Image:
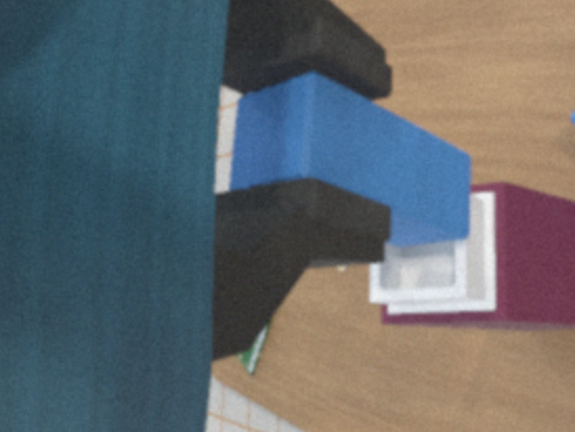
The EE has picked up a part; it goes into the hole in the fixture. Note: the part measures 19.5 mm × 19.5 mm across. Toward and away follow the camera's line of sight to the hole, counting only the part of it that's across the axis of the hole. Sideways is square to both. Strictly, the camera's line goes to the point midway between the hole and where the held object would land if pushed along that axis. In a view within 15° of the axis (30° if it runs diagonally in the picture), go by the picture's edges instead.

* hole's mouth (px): (416, 246)
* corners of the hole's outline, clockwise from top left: (379, 209), (455, 201), (455, 287), (378, 291)
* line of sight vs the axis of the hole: 27°
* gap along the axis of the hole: 8.2 mm
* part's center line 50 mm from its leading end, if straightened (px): (308, 145)

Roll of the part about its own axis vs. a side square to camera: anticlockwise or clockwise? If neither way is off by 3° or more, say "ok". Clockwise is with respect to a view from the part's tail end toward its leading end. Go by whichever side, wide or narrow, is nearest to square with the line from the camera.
anticlockwise

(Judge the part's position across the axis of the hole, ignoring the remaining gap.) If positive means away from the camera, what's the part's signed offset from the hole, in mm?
-4.6 mm

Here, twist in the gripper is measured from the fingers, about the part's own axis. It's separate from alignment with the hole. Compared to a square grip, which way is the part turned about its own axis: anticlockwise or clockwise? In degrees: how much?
0°

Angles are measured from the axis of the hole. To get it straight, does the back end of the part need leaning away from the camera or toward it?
Toward the camera

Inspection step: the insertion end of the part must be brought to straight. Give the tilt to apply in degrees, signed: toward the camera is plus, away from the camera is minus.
-9°
